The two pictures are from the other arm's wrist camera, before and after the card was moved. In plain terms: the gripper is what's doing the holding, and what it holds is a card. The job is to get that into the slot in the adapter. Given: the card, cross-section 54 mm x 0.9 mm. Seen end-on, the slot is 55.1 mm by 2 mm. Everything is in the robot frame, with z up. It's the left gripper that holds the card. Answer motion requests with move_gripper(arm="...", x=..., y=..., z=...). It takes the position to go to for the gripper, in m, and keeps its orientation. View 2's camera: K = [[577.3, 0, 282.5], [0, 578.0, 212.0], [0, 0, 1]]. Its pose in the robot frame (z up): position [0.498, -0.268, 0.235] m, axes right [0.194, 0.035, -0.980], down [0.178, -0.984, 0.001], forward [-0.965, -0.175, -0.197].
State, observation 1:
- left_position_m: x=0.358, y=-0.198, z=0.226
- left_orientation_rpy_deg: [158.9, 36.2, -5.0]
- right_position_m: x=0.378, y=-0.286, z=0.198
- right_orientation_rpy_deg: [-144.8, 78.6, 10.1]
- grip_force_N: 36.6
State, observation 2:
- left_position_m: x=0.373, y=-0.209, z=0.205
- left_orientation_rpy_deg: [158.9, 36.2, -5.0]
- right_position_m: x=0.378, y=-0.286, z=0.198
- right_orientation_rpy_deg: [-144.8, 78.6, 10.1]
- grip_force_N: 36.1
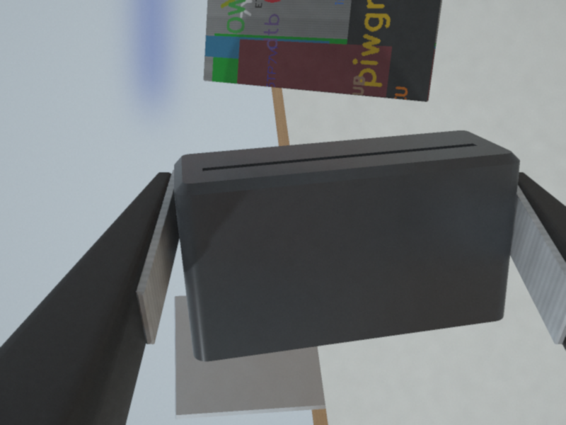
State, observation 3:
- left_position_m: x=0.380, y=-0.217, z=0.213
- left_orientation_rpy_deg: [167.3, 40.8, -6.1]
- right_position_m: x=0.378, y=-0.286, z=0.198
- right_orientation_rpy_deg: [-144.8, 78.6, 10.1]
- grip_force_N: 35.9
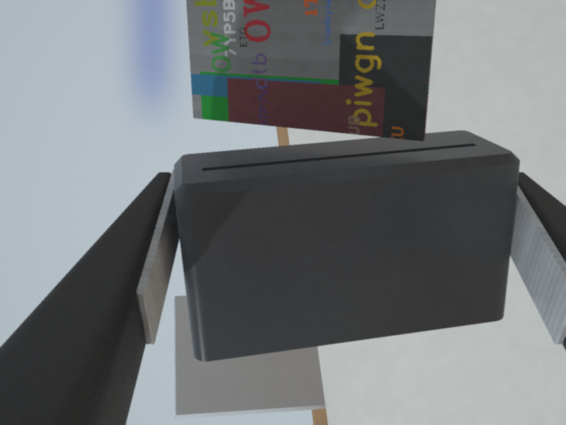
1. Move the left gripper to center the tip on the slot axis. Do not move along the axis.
move_gripper(arm="left", x=0.394, y=-0.219, z=0.207)

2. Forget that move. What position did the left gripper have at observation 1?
x=0.358, y=-0.198, z=0.226
